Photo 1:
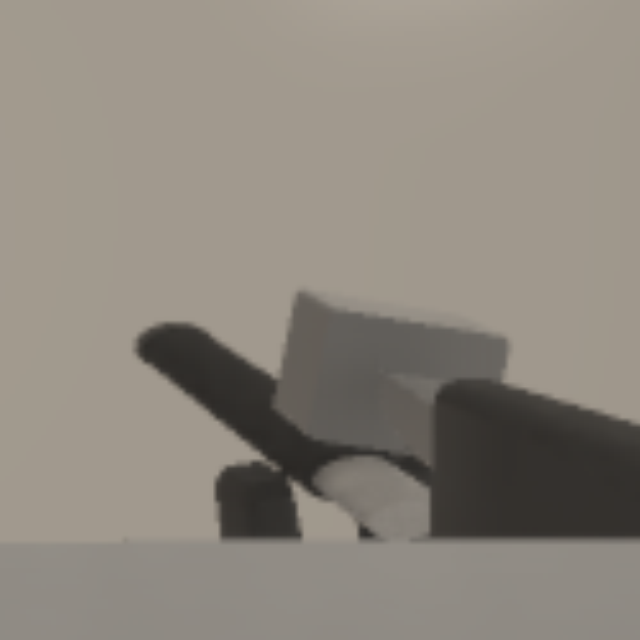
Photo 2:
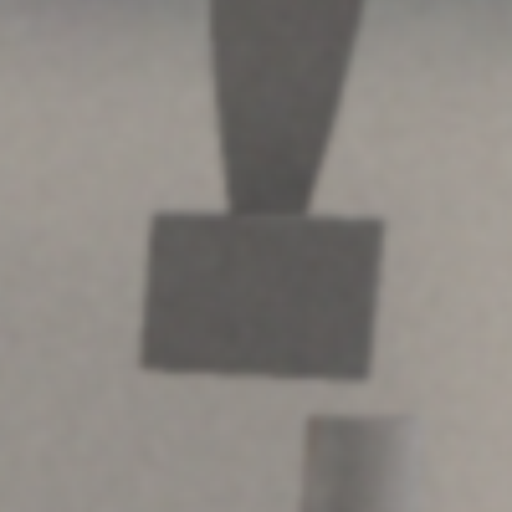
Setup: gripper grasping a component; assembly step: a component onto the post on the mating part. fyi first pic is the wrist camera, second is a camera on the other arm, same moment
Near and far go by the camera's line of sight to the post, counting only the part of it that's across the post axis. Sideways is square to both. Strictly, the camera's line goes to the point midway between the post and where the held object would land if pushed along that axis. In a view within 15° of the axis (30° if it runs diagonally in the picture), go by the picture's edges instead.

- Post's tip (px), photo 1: (412, 518)
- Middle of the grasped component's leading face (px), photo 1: (368, 362)
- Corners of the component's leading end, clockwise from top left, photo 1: (295, 287), (465, 315), (440, 437), (271, 410)
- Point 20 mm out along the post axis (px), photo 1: (485, 571)
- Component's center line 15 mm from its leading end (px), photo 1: (422, 396)
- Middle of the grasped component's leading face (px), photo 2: (253, 369)
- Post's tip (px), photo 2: (366, 416)
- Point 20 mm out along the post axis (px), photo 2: (387, 117)
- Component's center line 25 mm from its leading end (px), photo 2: (284, 25)
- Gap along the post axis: 2 mm
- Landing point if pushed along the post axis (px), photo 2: (251, 399)
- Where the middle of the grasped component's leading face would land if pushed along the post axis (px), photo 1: (361, 359)

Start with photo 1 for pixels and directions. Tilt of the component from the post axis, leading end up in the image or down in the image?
Up

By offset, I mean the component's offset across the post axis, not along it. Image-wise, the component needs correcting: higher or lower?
Lower

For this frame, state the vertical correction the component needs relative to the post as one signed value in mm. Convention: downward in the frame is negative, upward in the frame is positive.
-15 mm

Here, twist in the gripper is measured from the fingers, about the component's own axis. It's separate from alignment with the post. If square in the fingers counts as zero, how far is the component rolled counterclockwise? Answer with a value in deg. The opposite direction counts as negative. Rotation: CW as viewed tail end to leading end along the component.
-10

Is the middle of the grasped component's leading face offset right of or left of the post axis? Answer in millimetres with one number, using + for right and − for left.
-5

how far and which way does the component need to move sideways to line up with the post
5 mm right

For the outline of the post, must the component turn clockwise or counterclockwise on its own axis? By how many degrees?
Counterclockwise, 20 degrees

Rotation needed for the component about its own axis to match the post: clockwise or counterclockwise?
Counterclockwise

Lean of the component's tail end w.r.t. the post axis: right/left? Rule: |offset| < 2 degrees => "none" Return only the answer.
none
